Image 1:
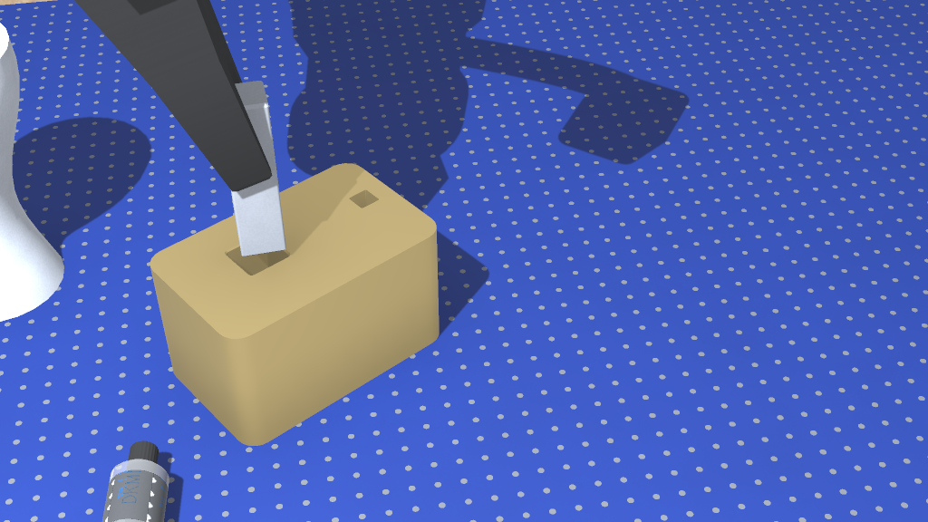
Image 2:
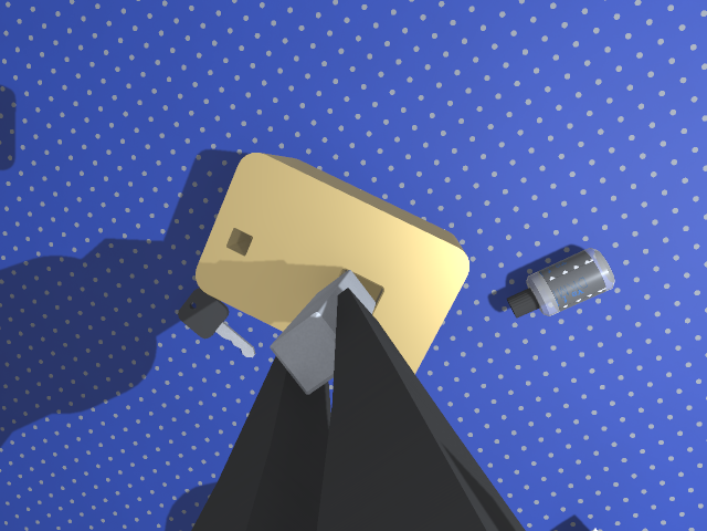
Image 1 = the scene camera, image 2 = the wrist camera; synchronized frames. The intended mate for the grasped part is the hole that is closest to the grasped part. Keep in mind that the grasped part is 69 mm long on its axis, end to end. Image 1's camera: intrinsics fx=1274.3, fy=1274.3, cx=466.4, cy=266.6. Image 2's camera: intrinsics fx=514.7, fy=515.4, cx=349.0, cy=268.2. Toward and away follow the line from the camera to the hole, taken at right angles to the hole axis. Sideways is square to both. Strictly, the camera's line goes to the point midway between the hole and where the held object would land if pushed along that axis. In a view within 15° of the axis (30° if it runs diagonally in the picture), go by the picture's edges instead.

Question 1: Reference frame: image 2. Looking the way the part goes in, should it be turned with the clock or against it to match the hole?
Against it
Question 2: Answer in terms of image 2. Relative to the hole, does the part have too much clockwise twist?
Yes.
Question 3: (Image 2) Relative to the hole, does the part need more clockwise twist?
No.
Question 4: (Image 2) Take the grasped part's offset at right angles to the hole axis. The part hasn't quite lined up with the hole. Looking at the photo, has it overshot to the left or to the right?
It has overshot to the left.
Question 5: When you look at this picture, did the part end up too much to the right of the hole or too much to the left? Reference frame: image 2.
left
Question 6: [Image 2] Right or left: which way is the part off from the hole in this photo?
It's off to the left.
